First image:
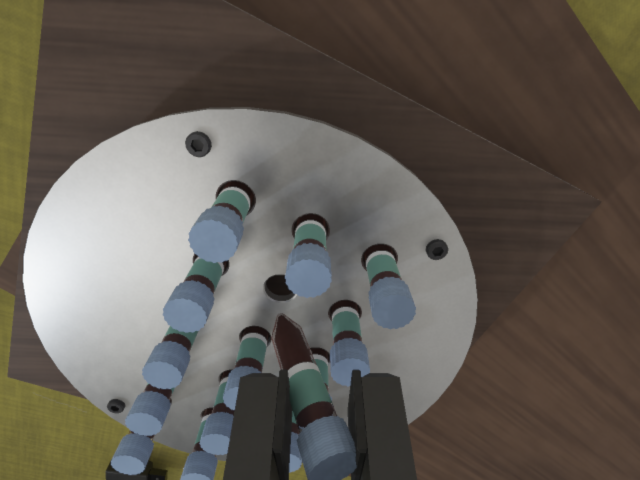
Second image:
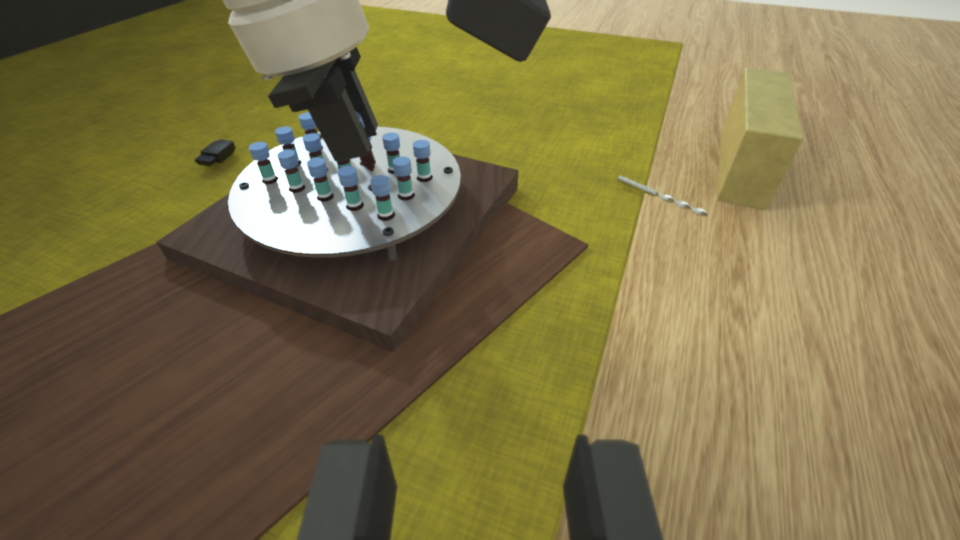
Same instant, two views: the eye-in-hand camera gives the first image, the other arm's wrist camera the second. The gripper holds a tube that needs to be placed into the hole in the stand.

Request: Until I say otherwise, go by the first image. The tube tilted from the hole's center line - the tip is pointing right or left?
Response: left
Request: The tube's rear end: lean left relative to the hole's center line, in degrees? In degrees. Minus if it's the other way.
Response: -19
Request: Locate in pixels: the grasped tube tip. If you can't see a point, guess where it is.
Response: (280, 315)
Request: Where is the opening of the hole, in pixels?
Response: (280, 288)
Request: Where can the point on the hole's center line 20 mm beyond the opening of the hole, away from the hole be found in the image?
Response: (273, 335)
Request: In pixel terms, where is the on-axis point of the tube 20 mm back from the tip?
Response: (300, 373)
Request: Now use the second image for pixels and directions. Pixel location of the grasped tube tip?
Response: (372, 170)
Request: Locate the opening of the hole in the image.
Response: (376, 186)
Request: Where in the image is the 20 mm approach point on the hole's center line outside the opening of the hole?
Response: (370, 158)
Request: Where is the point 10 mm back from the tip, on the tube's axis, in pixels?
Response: (367, 159)
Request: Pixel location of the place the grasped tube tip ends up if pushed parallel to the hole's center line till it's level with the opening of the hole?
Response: (375, 187)
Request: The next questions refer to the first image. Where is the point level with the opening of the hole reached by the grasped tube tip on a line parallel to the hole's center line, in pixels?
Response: (284, 289)
